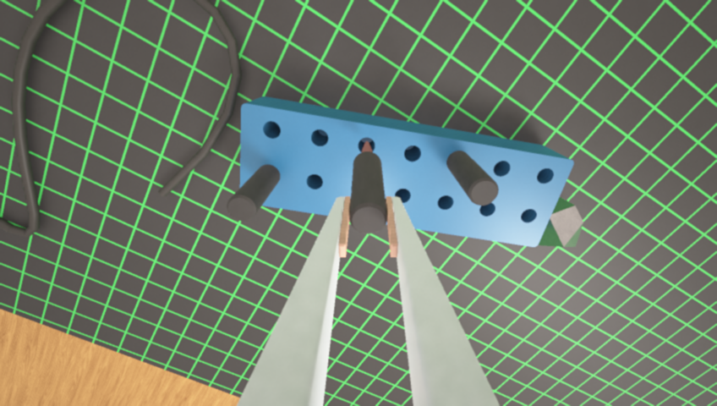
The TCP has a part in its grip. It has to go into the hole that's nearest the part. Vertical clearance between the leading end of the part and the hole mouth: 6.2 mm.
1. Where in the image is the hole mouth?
(366, 145)
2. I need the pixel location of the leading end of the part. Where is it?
(366, 142)
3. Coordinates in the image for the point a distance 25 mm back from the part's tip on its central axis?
(367, 163)
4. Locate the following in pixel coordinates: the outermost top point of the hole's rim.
(366, 137)
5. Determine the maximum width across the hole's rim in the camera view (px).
17
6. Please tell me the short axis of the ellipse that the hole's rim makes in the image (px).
17
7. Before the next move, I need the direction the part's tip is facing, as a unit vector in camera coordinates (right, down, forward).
[-0.01, -0.51, 0.86]
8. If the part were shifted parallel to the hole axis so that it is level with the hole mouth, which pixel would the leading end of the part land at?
(366, 140)
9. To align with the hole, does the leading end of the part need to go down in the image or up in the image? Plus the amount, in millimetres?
3.3 mm down
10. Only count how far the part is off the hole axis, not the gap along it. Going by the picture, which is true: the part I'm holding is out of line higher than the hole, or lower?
higher
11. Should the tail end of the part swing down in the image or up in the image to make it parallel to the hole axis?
Up
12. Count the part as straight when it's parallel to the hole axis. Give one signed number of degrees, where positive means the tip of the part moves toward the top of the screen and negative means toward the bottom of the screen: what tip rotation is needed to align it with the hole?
-7.3
